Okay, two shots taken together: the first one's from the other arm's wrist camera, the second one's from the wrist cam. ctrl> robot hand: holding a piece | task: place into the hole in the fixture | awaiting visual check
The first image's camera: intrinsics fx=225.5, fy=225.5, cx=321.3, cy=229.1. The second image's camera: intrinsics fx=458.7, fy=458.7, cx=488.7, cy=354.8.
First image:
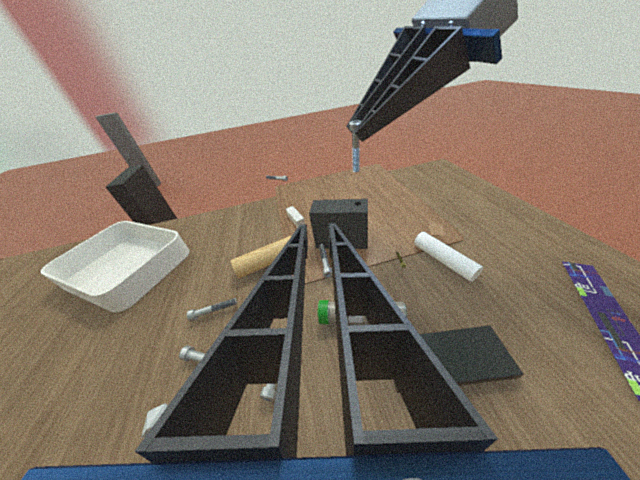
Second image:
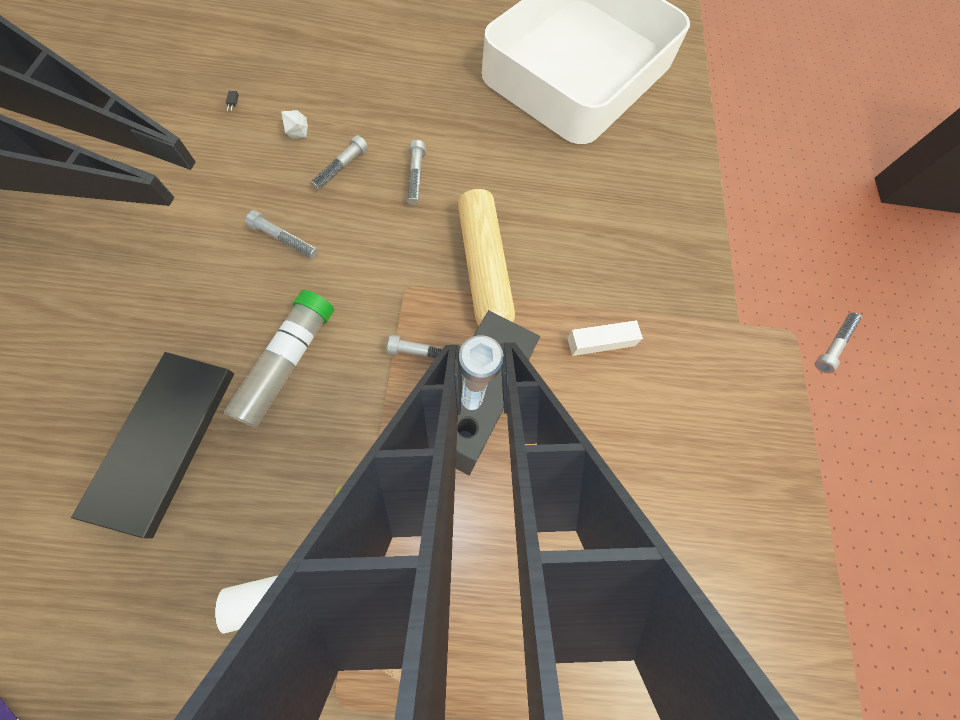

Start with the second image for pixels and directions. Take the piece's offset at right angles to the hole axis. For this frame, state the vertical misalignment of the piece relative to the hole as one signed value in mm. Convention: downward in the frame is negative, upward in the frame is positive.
+1.4 mm
